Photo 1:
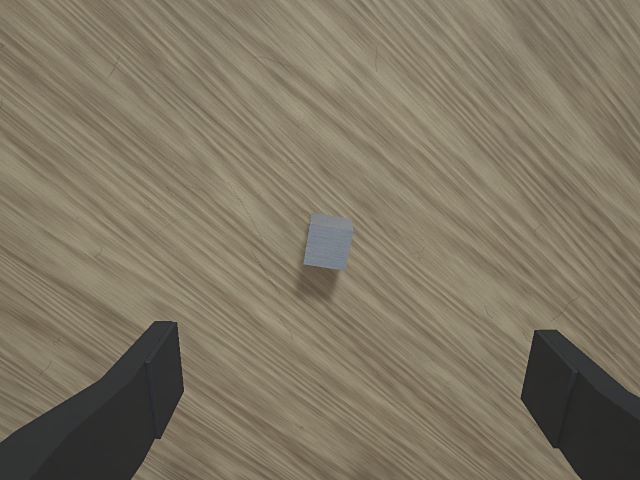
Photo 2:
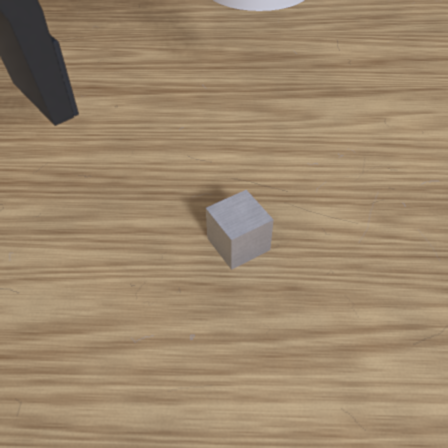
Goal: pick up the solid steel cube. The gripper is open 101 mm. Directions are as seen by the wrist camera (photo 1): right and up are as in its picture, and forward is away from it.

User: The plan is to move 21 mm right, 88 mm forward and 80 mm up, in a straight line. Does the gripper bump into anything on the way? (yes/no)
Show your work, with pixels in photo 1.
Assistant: Path of the gripper's tip: [353, 360] to [380, 151]
Height above the table: 102 mm to -6 mm
After 115 mm, a finger hits the table at [274, 131].
Answer: yes

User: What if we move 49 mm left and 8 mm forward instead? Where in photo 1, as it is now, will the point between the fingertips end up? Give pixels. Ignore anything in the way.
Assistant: [192, 353]

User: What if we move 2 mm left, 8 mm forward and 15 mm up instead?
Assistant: [345, 306]
